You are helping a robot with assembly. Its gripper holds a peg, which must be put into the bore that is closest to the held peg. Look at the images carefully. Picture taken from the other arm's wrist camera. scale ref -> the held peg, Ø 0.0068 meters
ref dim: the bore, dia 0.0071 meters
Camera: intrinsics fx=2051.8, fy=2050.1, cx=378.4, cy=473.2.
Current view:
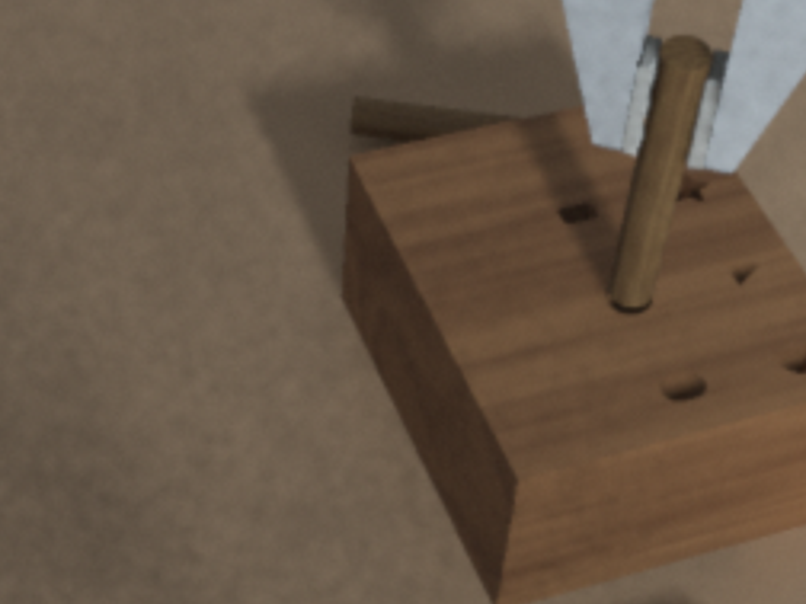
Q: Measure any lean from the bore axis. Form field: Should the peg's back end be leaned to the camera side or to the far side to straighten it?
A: The back end should be leaned 2.6° to the far side.
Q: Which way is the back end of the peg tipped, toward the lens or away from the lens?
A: Toward the lens
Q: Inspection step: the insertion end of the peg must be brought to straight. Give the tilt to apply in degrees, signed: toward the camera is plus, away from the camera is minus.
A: 2.6°
